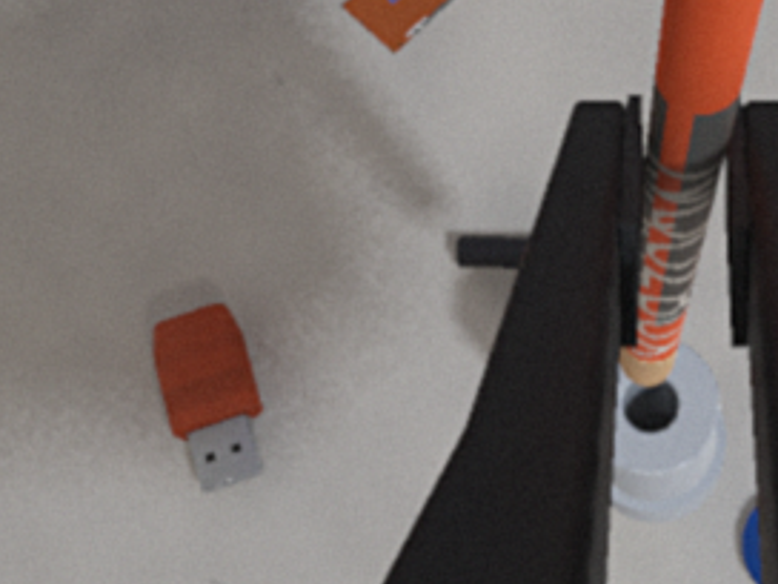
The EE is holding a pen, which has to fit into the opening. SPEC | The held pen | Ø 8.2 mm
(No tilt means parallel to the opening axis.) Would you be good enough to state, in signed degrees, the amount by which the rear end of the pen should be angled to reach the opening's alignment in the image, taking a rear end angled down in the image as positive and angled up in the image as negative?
+3.5°
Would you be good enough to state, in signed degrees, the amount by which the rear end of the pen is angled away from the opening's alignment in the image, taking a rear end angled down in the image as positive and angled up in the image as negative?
-3.5°
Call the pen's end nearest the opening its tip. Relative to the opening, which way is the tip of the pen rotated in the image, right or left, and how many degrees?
Left, 4.1 degrees
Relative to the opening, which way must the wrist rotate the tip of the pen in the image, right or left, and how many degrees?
Right, 4.1 degrees
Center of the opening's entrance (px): [650, 403]
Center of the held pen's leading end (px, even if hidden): [646, 360]
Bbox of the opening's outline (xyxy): [621, 375, 679, 432]
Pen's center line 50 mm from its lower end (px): [666, 249]
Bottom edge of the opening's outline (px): [650, 432]
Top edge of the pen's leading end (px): [646, 340]
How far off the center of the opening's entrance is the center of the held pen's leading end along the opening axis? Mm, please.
Unclear when looking along the axis: roughly 24 to 51 mm. A side view would help.
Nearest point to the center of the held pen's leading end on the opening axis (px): [646, 368]
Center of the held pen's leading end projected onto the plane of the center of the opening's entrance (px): [650, 396]
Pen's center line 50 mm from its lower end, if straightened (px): [636, 274]
